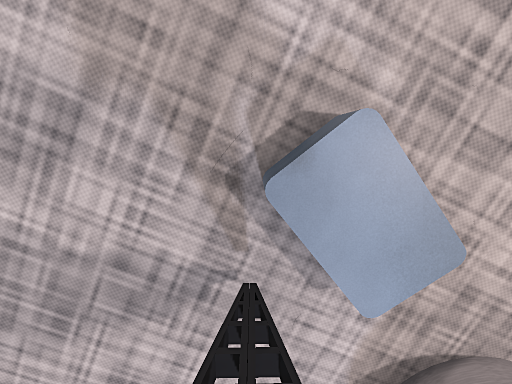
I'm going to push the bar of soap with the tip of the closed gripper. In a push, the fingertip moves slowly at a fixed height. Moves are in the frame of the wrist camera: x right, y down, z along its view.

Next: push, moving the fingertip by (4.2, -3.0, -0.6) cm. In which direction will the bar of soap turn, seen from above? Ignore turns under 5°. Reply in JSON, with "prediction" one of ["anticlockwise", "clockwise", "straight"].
{"prediction": "straight"}

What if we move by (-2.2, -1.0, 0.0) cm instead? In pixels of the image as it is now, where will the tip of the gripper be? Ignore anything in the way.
(209, 268)

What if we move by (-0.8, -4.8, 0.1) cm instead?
(235, 198)
